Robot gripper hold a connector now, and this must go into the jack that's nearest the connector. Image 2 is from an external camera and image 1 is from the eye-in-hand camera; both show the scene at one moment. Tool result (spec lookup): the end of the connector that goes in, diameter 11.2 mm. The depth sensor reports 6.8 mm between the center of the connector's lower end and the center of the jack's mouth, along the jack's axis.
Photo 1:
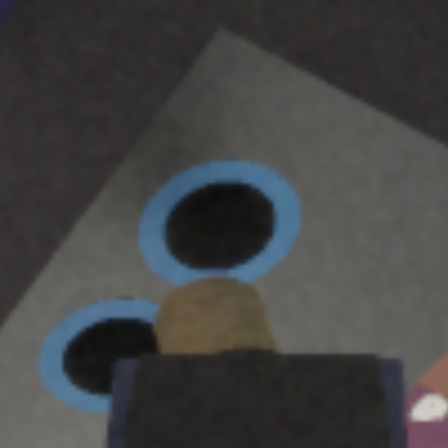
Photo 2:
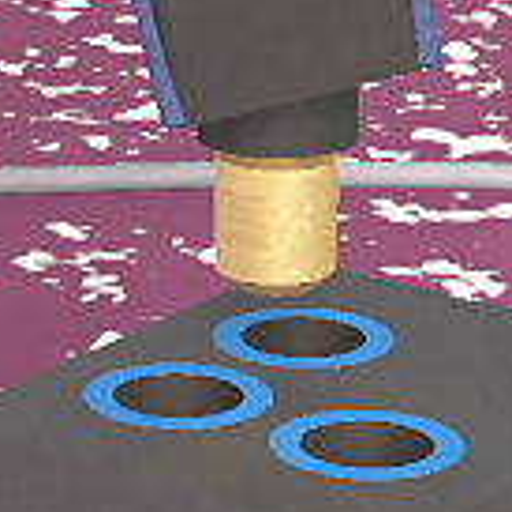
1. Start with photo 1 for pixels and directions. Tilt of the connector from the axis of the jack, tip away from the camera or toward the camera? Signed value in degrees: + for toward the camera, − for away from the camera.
0

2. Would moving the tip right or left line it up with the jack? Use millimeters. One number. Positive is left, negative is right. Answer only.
-3.8

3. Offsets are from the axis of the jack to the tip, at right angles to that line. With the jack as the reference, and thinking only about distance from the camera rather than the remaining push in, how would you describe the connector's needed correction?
Closer to the camera

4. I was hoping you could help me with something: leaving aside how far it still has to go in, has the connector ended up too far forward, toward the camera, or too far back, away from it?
back

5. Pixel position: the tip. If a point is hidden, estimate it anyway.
(206, 307)

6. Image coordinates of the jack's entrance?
(220, 227)

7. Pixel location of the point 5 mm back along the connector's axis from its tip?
(215, 340)

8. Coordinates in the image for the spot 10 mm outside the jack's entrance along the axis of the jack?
(240, 291)

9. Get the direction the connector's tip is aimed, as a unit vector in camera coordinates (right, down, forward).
[-0.24, -0.73, 0.64]

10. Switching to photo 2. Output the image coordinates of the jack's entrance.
(303, 337)

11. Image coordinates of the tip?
(274, 283)

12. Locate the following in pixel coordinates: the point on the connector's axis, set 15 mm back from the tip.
(277, 125)

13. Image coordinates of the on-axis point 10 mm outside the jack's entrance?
(305, 235)

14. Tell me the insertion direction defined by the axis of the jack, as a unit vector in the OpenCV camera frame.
[-0.02, 0.95, 0.31]

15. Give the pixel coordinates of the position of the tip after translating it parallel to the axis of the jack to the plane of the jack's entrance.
(273, 352)

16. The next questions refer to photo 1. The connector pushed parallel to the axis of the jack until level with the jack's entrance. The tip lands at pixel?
(193, 264)
